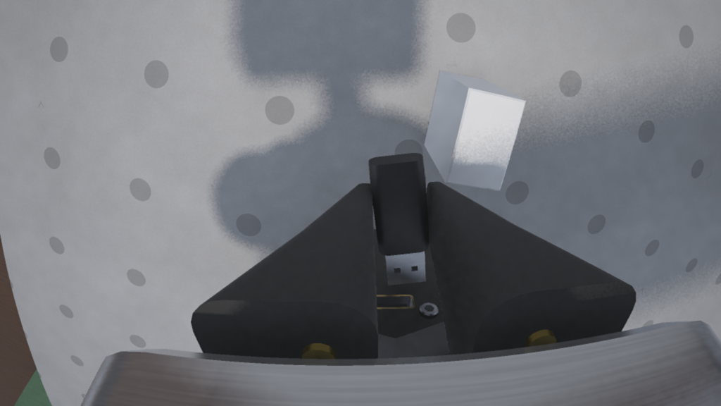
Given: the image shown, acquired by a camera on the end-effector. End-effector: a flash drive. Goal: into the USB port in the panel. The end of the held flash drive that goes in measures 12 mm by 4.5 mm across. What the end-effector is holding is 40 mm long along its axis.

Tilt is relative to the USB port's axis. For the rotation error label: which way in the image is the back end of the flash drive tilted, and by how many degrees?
Left, 9°
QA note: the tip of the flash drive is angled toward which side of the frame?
Right
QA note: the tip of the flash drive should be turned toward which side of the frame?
Left
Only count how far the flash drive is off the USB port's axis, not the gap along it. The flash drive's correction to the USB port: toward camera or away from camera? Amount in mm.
Toward camera, 6.3 mm.
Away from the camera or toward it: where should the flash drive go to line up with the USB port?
Toward it
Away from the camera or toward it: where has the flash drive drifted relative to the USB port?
Away from it
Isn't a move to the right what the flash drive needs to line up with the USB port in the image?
No
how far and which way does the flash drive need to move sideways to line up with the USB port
3.8 mm left
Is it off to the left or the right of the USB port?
right
